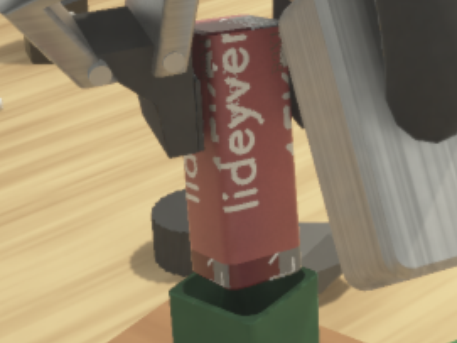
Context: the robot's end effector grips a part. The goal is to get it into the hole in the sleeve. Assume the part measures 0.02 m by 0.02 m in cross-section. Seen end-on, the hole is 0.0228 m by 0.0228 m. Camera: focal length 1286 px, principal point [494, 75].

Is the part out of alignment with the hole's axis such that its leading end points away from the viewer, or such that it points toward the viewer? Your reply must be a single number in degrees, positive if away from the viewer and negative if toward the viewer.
-13.3
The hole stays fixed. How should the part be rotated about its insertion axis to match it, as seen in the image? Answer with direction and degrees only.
counterclockwise 19.9 degrees
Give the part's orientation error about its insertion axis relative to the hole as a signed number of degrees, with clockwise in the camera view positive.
19.9°
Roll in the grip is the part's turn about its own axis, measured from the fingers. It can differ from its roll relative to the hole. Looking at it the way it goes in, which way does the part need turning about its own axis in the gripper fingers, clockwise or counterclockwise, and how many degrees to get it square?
12.2° clockwise
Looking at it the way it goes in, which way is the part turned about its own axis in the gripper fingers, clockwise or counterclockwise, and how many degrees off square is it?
12.2° counterclockwise
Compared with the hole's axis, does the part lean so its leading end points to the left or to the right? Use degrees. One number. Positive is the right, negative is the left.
1.1
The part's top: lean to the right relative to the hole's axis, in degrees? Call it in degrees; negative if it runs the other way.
-1.1
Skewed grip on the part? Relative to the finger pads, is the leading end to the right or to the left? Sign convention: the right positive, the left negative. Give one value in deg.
-3.7
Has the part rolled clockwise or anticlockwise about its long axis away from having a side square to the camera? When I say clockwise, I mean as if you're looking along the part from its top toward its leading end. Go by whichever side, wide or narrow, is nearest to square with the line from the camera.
anticlockwise
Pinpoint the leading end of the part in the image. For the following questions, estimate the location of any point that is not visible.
[247, 270]
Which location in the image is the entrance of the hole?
[244, 281]
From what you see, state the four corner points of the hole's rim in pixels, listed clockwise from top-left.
[173, 289], [237, 245], [312, 272], [251, 320]
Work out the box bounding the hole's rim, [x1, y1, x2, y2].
[173, 245, 312, 320]
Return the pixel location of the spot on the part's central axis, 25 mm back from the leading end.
[239, 167]
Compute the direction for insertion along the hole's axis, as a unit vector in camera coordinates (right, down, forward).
[-0.03, 0.91, 0.41]
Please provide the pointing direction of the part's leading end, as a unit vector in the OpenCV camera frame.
[0.03, 0.98, 0.20]
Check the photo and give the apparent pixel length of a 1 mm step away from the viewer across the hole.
2.3
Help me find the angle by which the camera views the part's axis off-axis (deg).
70.7°
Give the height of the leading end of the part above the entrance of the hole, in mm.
3 mm
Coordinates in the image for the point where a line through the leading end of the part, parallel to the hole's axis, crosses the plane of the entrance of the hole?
[247, 281]
